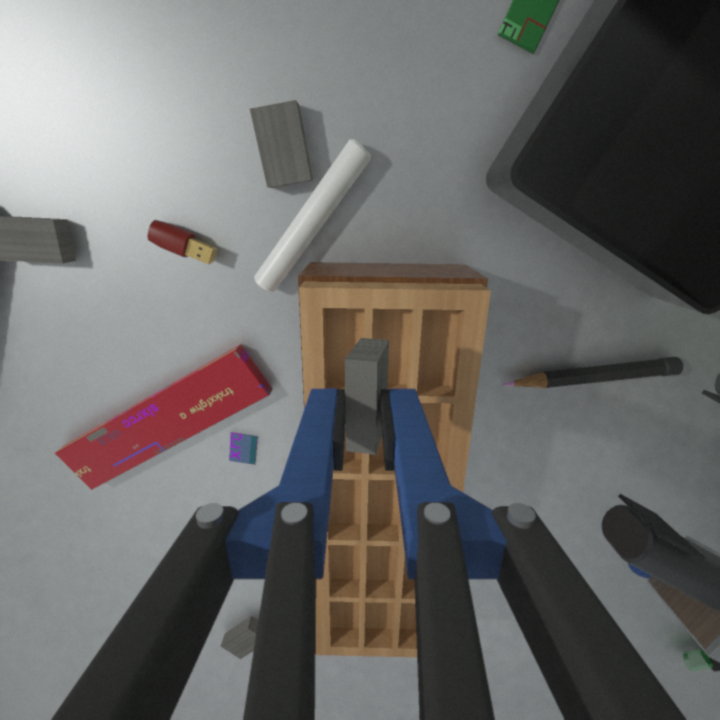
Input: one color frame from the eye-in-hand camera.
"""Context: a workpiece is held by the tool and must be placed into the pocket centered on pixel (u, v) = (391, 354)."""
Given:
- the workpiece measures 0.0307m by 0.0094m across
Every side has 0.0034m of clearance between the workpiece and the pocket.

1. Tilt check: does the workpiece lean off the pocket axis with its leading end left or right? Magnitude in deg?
Right, 12°

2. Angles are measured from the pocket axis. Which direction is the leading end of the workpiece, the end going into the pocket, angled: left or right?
right

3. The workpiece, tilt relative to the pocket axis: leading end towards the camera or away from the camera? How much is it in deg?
Away, 2°

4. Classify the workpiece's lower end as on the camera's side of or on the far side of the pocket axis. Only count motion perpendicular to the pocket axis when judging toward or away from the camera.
Camera's side

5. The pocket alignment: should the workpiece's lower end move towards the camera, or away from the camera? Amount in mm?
Away, 1 mm

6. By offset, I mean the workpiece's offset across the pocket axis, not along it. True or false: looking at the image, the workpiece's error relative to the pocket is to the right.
False

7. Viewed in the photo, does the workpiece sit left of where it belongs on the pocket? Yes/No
Yes
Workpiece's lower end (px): (374, 381)
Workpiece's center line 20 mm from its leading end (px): (360, 408)
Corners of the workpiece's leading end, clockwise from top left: (360, 337), (389, 339), (386, 422), (360, 419)
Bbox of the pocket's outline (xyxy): [370, 308, 414, 395]
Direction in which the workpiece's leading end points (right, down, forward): [0.23, -0.36, 0.91]
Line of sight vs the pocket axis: 21°
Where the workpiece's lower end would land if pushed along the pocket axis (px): (372, 353)
